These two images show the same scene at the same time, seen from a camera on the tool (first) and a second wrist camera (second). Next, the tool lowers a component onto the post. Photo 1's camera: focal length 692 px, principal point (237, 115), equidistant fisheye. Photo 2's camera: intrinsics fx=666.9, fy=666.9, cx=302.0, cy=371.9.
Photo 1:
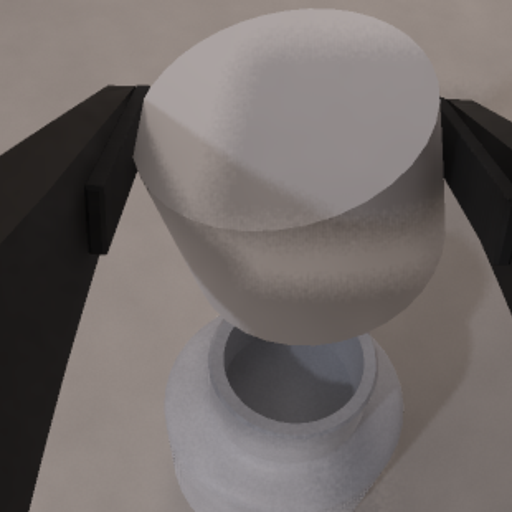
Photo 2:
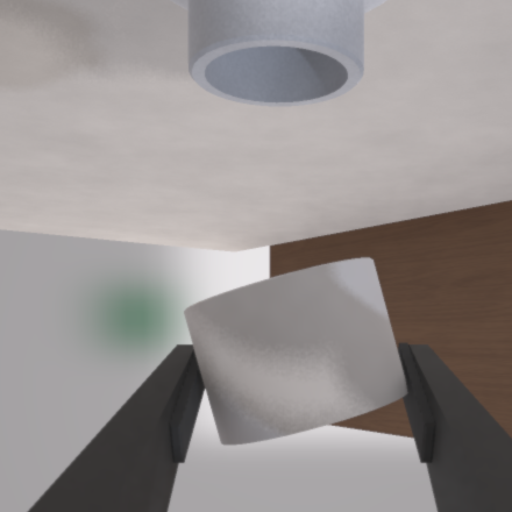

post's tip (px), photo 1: (294, 358)
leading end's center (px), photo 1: (316, 231)
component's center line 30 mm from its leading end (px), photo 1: (282, 108)
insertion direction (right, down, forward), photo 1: [-0.02, 0.72, 0.69]
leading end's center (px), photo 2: (278, 286)
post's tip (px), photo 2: (276, 77)
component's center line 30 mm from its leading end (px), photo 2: (312, 410)
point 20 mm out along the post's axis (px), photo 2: (276, 167)
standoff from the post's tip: 46.6 mm
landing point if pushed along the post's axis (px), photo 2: (277, 80)
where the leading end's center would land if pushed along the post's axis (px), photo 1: (293, 352)
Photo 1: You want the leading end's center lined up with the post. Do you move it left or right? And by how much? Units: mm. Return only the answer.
right, 0.5 mm
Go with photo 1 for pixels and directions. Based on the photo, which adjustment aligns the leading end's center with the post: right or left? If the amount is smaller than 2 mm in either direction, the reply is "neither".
neither
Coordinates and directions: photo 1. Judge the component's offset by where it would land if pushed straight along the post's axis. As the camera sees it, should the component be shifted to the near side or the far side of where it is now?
the near side
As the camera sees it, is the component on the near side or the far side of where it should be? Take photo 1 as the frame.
the far side
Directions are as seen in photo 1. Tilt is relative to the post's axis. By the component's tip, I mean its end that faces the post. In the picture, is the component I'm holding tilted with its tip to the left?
No
